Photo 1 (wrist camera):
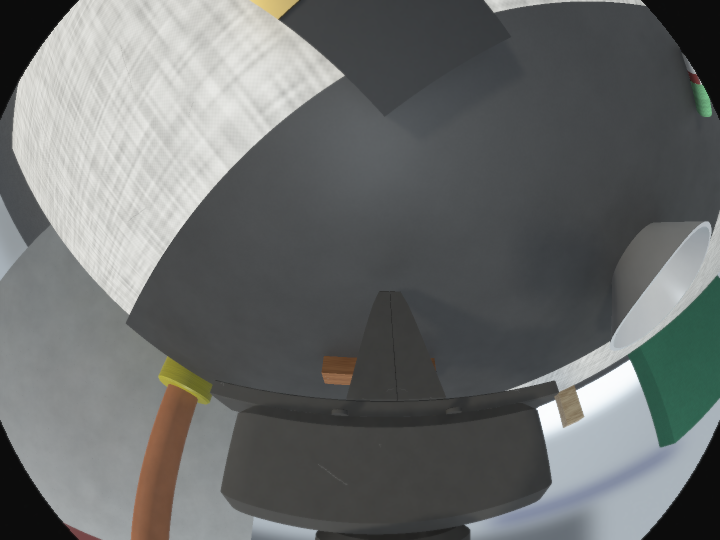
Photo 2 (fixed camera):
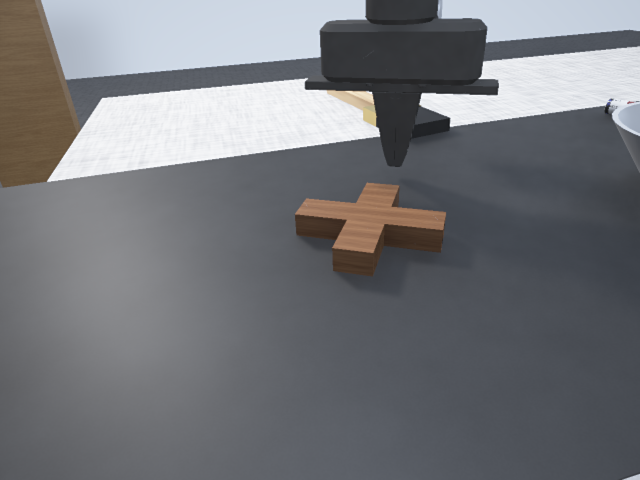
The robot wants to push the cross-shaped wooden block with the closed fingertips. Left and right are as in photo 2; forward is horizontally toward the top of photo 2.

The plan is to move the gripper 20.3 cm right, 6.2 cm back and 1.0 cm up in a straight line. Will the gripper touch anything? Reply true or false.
true
